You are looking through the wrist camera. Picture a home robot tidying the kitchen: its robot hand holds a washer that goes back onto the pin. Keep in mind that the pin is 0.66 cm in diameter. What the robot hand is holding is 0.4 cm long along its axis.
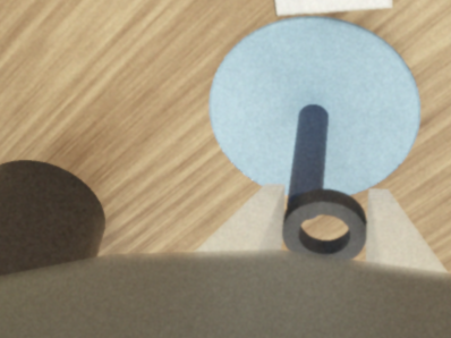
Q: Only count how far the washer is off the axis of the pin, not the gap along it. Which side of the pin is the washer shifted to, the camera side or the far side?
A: The far side, 2.9 mm.
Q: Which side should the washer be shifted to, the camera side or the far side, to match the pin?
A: The camera side, 2.9 mm.
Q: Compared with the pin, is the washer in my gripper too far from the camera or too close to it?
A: It's too far from the camera.
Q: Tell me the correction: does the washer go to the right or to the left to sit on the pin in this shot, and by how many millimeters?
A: To the left, 4.1 millimeters
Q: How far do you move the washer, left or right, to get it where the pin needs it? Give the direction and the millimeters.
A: 4.1 mm left
